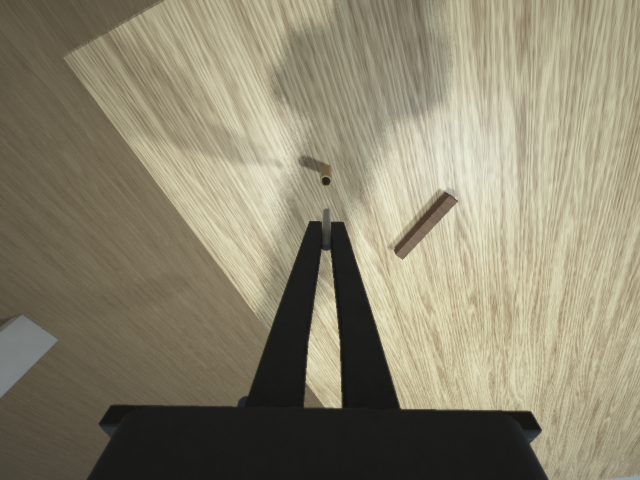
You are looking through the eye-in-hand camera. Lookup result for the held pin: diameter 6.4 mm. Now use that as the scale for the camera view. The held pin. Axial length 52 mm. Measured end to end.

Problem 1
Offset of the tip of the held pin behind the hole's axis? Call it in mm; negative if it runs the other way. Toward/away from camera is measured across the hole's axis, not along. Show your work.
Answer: Tip at (326, 211), hole at (325, 181)
Gap along the axis ≈ 33.5 mm
Pushed straight in, it lands at (327, 194)
Its miss has a component of 13.5 px away from the viewer
Scale that way ≈ 1.06 px/mm
Offset = 13.5 / 1.06 = 12.7 mm
=> 12.7
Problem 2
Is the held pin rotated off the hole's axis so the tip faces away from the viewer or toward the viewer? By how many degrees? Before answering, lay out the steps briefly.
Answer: If it were straight, the held pin would be seen about 26° from end-on
It's seen about 26° from end-on
Its rear end leans 26 - 26 = 0°
=> 0°
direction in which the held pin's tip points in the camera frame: [0.00, -0.54, 0.84]
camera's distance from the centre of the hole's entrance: 24.5 cm
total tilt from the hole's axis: 0°
